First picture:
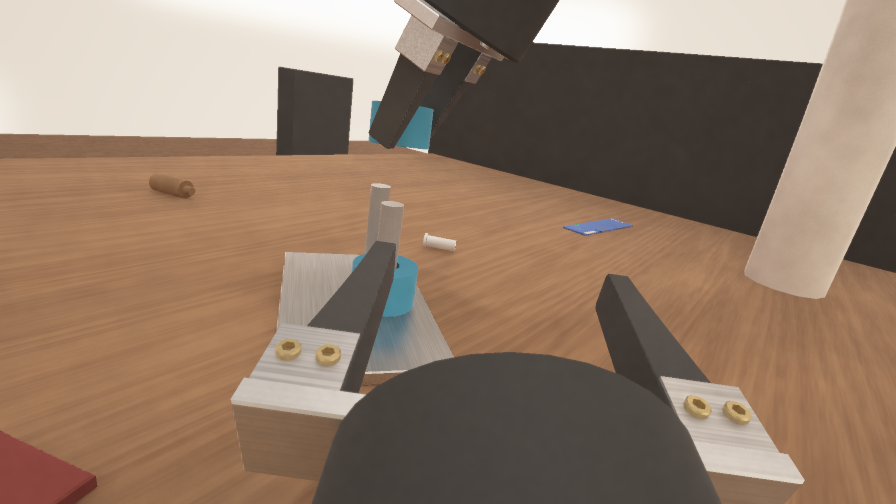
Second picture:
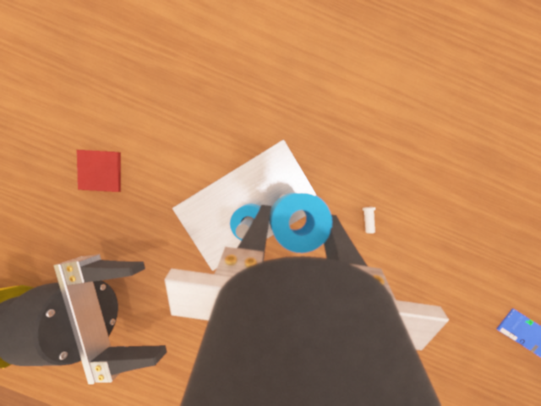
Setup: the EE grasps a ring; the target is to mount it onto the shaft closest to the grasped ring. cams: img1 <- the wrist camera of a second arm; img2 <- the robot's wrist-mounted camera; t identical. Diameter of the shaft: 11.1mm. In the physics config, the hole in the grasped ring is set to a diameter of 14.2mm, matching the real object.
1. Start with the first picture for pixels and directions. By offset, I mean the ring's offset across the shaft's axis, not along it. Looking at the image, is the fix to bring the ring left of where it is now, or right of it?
The fix is to bring it left.
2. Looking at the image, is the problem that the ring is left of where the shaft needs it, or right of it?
It's right of it.
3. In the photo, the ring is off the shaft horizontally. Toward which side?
The right side
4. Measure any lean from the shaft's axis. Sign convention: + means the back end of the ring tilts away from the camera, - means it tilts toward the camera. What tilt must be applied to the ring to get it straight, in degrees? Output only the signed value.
-5
